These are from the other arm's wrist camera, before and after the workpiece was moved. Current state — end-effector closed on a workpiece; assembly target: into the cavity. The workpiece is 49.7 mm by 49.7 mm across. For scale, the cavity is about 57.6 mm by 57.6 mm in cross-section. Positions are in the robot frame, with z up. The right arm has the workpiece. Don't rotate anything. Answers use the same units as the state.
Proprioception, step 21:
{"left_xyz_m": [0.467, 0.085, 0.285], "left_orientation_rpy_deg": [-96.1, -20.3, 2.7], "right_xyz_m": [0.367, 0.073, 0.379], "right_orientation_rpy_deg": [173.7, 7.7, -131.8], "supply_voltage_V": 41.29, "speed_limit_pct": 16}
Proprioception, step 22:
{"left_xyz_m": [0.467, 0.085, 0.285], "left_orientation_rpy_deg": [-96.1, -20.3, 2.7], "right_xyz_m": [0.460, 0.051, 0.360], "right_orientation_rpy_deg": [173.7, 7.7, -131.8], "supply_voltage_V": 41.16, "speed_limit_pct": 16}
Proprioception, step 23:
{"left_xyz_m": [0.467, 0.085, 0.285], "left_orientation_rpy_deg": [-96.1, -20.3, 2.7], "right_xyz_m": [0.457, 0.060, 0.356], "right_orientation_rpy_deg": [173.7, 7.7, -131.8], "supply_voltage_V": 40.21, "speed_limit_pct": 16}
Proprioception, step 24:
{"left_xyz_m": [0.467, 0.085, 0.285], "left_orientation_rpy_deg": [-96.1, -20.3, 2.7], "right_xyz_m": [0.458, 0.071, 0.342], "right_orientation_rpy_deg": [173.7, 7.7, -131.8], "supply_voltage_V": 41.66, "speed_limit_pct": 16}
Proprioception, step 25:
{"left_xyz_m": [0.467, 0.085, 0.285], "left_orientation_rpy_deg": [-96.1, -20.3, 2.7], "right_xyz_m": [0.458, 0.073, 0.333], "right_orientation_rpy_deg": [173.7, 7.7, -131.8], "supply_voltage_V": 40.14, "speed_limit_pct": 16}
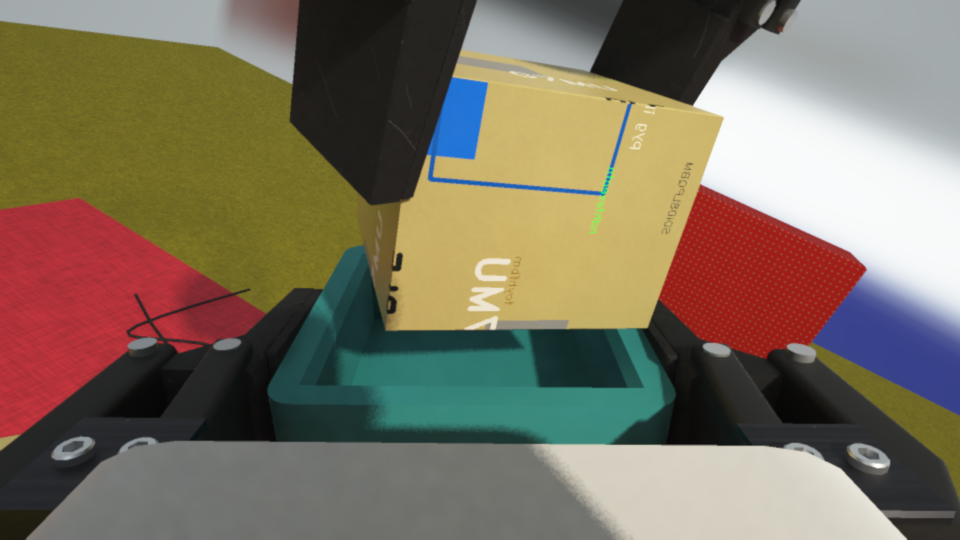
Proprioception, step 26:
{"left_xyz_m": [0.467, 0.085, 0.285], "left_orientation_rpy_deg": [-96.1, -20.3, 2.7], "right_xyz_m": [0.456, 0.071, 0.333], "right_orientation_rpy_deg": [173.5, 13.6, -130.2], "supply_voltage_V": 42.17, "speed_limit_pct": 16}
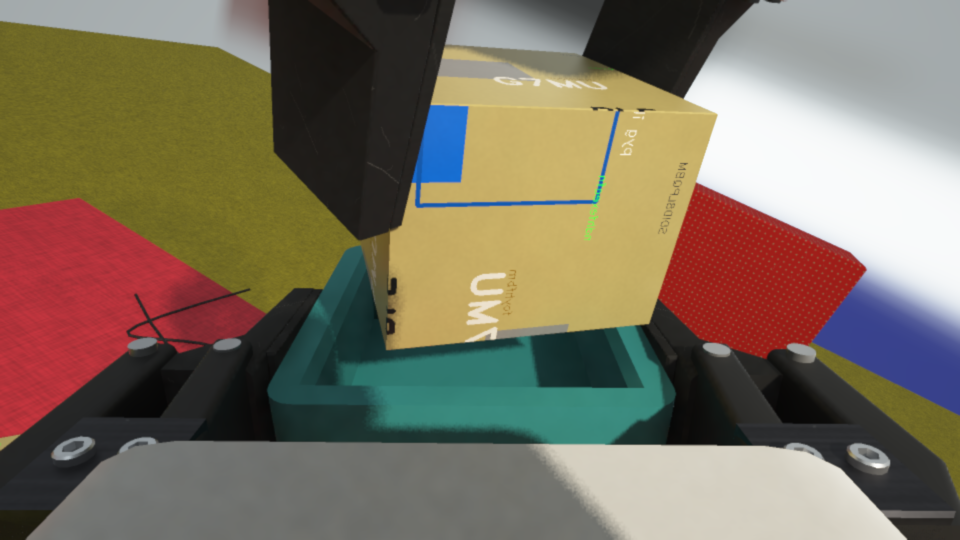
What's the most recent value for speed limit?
16%
